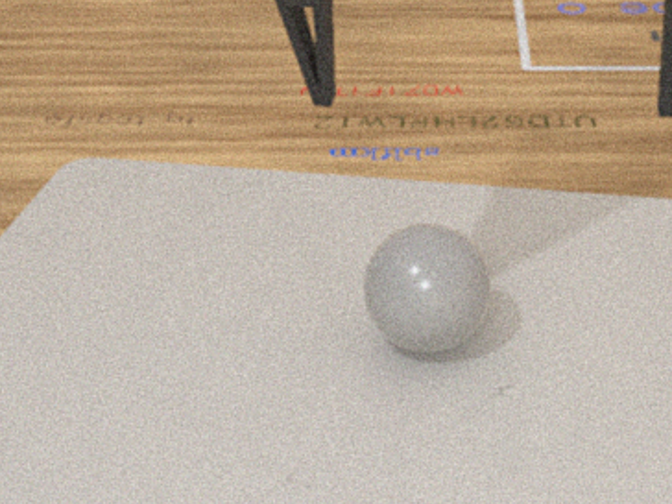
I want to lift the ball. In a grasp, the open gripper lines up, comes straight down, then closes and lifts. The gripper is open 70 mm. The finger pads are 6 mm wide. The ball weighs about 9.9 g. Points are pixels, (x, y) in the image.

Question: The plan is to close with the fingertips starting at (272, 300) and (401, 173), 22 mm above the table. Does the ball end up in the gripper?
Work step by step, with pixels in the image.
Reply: Way in: clear.
Between the pads: nothing. They close 9 mm to the side of it.
Answer: No
